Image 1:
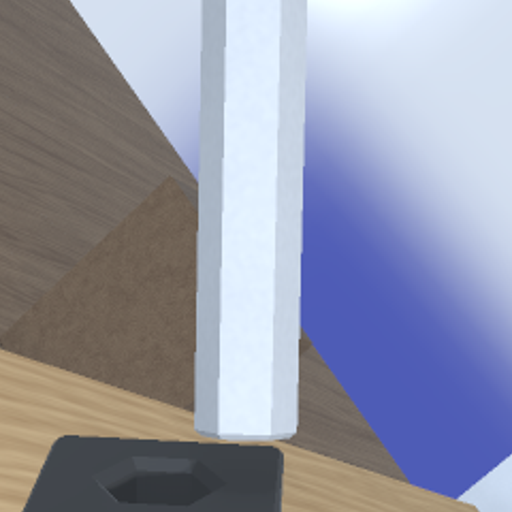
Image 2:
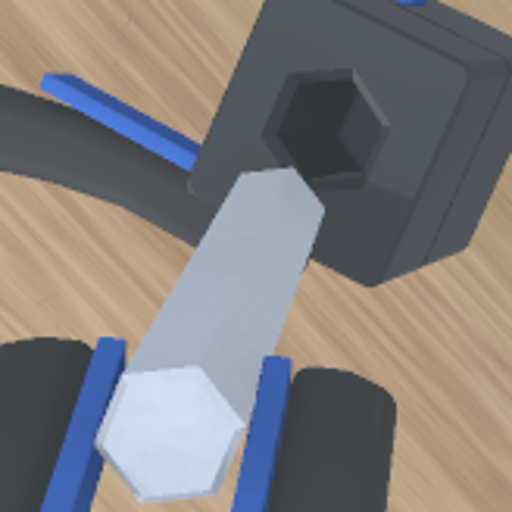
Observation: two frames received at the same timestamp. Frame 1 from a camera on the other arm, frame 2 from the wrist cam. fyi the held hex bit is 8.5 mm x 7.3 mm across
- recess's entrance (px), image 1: (159, 480)
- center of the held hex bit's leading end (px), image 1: (245, 436)
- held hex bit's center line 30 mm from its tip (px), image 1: (253, 66)
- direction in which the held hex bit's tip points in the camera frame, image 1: [-0.02, 0.99, 0.11]
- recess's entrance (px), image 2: (325, 131)
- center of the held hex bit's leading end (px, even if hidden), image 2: (273, 213)
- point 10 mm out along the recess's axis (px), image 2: (282, 139)
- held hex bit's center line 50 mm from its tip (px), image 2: (196, 377)
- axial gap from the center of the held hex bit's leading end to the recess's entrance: 4.3 mm
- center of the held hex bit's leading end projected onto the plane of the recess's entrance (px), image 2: (292, 208)
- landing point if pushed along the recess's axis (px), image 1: (243, 484)

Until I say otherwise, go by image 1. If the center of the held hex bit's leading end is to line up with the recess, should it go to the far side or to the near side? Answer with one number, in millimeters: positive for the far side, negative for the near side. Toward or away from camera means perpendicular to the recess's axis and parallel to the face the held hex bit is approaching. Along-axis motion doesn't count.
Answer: 0.4

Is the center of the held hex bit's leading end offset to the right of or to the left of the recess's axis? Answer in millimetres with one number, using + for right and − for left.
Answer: 7.1

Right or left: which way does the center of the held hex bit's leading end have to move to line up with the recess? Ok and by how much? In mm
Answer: left, 7.1 mm

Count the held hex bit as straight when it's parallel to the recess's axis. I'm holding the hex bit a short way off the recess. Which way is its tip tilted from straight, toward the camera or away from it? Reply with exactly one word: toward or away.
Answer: toward

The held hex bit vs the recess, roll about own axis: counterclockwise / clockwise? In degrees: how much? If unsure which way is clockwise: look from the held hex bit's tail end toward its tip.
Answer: counterclockwise, 1°

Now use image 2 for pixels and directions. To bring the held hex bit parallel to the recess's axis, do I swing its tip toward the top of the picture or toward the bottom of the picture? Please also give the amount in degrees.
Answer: down, 9°

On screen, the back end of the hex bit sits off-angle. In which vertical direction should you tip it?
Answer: Up

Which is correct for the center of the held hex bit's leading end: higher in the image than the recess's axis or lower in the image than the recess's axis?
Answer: lower

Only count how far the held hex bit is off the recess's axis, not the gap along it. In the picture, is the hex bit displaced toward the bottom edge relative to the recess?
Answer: Yes
